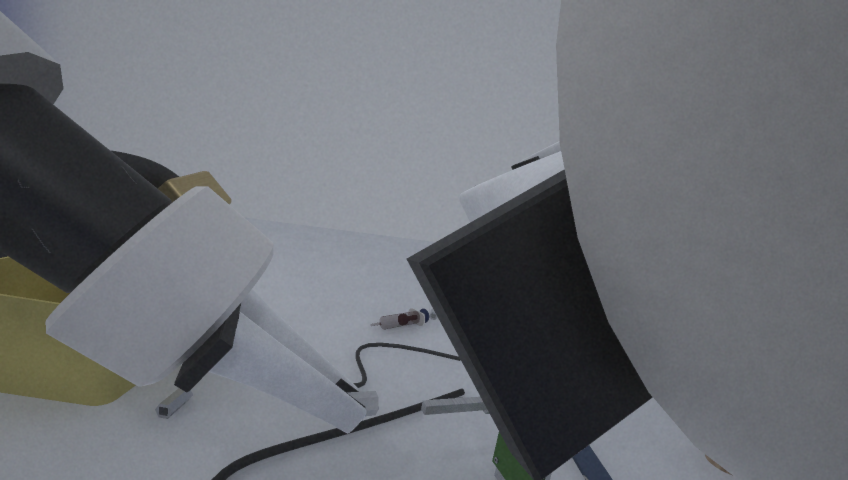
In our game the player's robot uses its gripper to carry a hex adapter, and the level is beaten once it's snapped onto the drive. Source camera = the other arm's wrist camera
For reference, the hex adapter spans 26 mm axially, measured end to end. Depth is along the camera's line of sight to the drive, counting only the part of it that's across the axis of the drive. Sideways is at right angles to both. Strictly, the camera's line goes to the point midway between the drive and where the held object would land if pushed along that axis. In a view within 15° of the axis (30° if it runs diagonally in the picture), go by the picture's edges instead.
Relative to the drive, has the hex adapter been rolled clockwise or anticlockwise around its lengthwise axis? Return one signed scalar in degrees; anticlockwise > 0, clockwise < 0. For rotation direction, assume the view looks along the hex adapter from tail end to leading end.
1.6
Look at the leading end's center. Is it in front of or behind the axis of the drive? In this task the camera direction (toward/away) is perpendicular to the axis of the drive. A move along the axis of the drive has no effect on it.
in front
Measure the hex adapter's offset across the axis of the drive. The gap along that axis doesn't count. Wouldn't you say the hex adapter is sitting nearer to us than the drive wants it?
Yes
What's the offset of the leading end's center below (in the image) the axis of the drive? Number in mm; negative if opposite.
-4.6
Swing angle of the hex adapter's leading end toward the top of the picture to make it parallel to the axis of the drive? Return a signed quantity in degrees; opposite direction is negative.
-0.6
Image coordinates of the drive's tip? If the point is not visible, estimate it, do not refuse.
(423, 407)
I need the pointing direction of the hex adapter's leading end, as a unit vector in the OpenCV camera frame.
[0.91, 0.08, 0.40]
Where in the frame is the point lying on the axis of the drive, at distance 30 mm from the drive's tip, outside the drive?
(376, 411)
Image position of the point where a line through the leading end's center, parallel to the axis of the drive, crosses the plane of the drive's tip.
(425, 399)
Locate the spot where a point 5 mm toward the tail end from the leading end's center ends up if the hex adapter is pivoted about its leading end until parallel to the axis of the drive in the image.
(367, 403)
